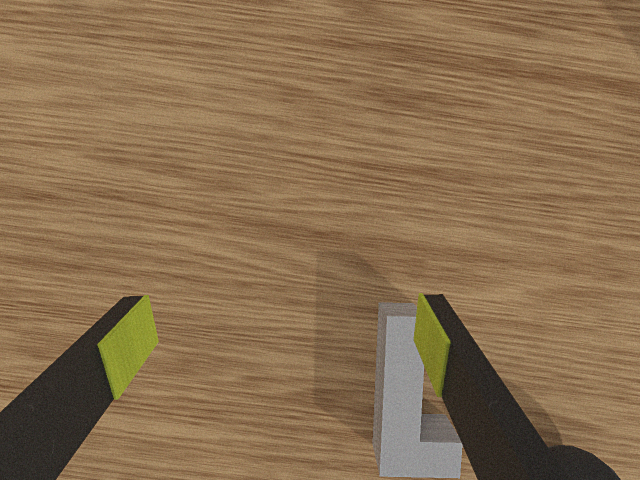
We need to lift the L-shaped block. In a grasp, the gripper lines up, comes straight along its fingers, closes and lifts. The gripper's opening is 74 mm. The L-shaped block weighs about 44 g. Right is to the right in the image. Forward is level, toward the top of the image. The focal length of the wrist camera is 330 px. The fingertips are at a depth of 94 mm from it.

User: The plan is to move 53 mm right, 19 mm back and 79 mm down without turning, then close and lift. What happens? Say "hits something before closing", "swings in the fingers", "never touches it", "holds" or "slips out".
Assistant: holds

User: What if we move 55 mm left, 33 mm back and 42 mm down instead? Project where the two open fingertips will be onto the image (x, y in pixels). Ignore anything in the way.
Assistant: [76, 361] and [252, 360]

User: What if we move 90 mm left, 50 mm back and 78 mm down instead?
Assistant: [64, 360] and [202, 359]

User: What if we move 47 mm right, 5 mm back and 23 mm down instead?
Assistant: [319, 309] and [527, 308]

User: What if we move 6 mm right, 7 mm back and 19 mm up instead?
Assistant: [139, 377] and [464, 374]

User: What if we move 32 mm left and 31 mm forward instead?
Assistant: [30, 206] and [301, 205]

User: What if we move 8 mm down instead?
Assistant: [166, 310] and [408, 308]

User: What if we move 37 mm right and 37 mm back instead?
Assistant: [288, 440] and [539, 438]
